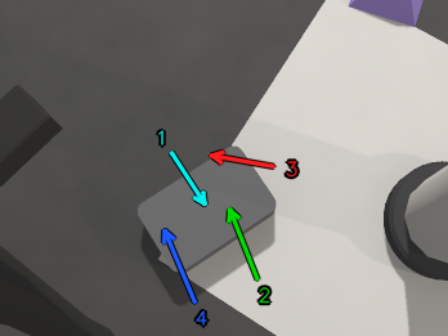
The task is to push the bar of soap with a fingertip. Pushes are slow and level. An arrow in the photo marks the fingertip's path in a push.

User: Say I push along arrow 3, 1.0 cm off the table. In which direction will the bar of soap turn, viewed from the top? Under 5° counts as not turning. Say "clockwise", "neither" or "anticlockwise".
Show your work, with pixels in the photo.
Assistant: The push goes from (273, 166) to (211, 155).
In the photo, it goes mostly left.
The center of mass is at (208, 209).
The push's line passes above the center of mass.
Pushing left, above the center of mass, turns it counterclockwise.
Answer: anticlockwise
